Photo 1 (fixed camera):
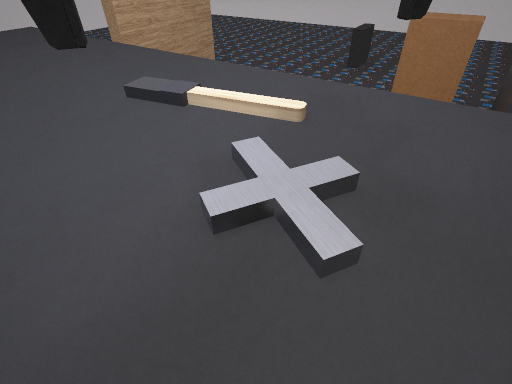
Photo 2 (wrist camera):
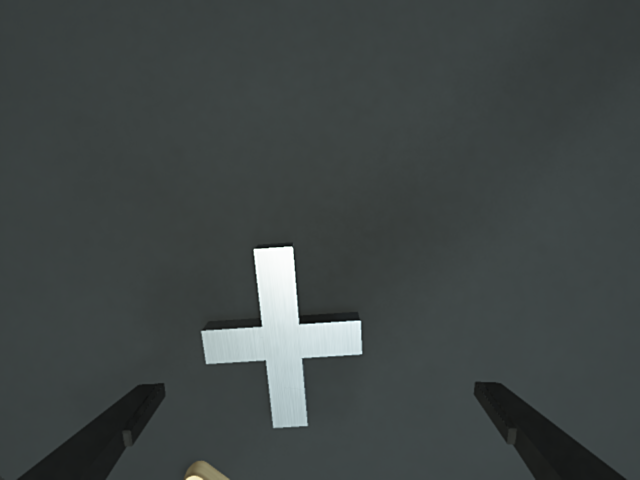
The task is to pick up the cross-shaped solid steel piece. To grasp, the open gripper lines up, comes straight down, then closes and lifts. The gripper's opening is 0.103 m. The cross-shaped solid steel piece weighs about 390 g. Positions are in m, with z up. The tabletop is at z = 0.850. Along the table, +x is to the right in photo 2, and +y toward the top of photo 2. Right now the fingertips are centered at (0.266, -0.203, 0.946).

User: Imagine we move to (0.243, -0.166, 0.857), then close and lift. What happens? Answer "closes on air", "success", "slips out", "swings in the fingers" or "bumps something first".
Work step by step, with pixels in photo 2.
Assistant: Open fingertips: (186, 231) and (370, 230)
Their height above the table: 0.007 m
Way in: clear.
Between the pads: nothing. They close 0.006 m to the side of it.
Answer: closes on air

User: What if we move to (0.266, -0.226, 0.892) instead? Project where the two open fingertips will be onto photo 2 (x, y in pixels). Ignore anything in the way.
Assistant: (215, 362) and (422, 361)

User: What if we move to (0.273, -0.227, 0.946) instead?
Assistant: (191, 450) and (487, 448)

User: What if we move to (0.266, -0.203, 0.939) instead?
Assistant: (173, 377) and (465, 376)

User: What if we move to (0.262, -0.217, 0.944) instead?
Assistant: (159, 422) and (455, 420)

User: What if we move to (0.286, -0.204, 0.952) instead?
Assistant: (220, 404) and (544, 402)

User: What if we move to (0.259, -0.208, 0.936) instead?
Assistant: (159, 384) and (441, 383)

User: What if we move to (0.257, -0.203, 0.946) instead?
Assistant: (138, 389) and (446, 387)

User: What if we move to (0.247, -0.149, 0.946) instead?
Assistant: (87, 229) and (427, 228)
